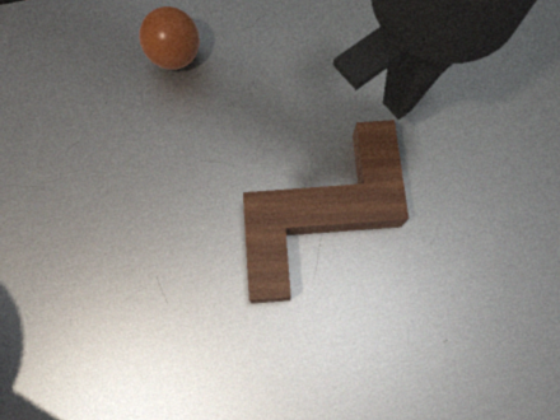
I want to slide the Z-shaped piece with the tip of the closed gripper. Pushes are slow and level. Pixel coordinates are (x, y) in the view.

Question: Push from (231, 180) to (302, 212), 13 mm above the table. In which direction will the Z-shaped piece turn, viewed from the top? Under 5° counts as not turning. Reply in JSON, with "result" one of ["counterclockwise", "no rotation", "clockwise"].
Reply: {"result": "counterclockwise"}
